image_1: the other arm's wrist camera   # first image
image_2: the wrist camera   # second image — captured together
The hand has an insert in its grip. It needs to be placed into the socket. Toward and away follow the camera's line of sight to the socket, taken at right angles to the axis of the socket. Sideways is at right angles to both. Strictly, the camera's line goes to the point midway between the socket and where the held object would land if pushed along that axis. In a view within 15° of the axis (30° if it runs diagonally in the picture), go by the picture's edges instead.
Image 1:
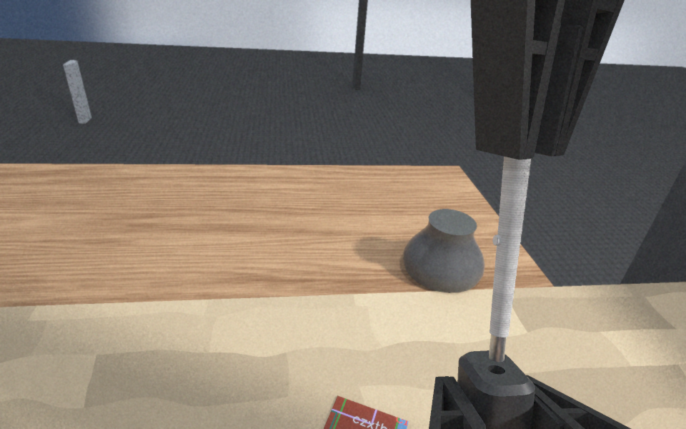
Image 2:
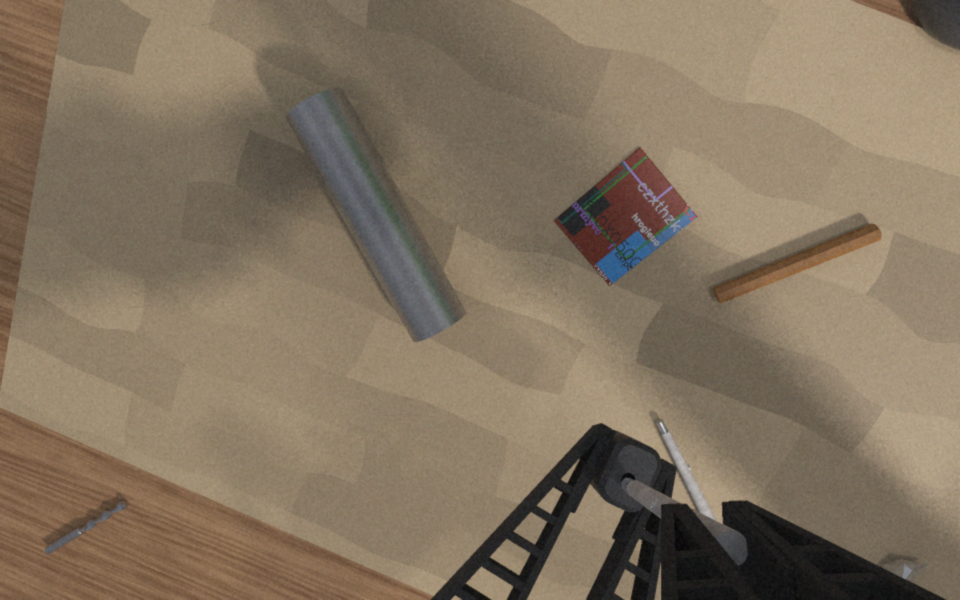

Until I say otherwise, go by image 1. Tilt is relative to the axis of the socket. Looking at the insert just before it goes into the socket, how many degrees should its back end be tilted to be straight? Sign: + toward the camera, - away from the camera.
+3°

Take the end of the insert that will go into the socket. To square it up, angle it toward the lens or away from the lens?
Away from the lens

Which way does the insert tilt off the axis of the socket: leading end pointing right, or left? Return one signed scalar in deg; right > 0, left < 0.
-2

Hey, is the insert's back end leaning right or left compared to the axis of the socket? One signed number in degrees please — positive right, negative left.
2

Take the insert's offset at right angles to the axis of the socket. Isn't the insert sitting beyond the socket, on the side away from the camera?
No

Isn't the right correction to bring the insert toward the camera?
No
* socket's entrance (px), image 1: x=496, y=369
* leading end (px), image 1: x=496, y=358
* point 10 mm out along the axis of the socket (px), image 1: x=499, y=333
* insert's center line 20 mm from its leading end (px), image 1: x=504, y=283
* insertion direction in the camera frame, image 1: [0.00, 0.98, 0.19]
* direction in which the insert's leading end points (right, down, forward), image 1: [-0.05, 0.99, 0.15]
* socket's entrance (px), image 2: x=628, y=480
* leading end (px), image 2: x=627, y=484
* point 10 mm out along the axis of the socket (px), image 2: x=636, y=486
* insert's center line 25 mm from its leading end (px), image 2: x=656, y=502
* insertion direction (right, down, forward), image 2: [0.01, 0.11, 0.99]
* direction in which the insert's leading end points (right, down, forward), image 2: [-0.05, 0.12, 0.99]
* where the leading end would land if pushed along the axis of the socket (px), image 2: x=624, y=482
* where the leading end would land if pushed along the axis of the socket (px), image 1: x=495, y=371
